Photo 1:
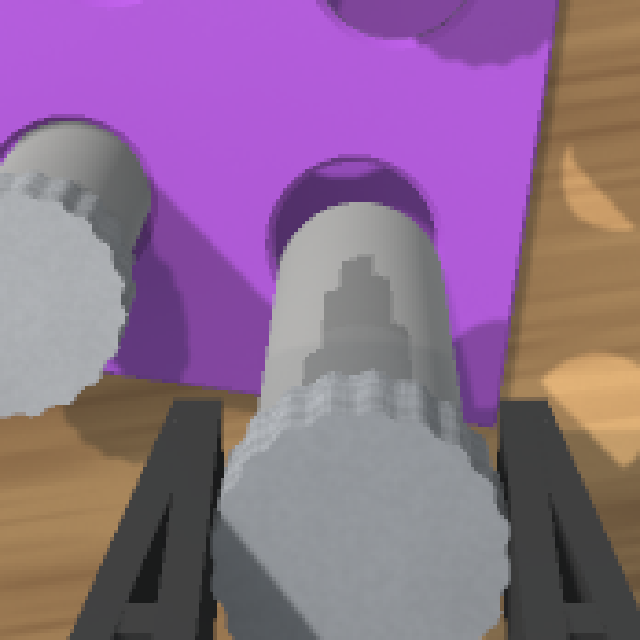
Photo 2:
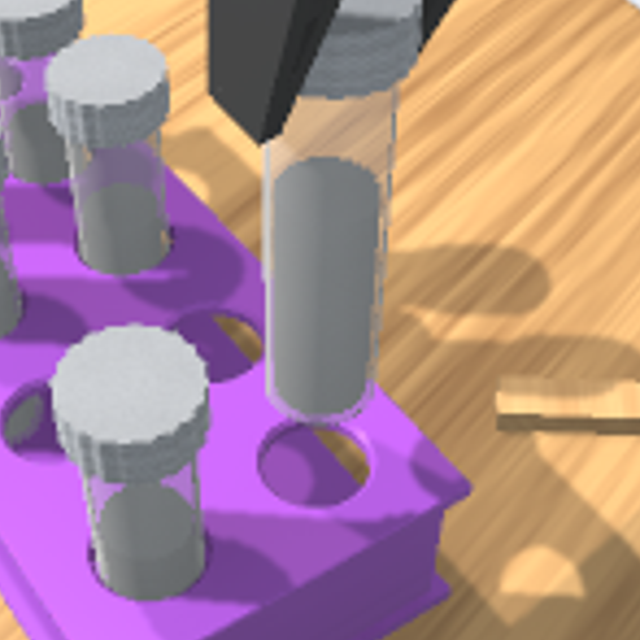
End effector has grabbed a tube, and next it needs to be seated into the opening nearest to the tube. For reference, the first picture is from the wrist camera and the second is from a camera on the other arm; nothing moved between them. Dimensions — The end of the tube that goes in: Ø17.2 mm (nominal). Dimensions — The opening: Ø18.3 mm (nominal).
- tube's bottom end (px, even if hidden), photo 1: (360, 281)
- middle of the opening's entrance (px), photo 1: (354, 243)
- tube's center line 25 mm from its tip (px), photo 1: (360, 353)
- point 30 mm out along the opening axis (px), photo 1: (354, 320)
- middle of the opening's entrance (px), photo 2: (316, 460)
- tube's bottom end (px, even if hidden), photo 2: (319, 386)
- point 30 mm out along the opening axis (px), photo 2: (321, 338)
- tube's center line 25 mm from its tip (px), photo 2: (324, 273)
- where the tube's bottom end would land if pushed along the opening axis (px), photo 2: (316, 456)
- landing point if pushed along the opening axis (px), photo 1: (360, 239)
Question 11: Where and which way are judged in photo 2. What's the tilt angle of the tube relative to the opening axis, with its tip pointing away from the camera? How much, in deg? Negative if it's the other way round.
0
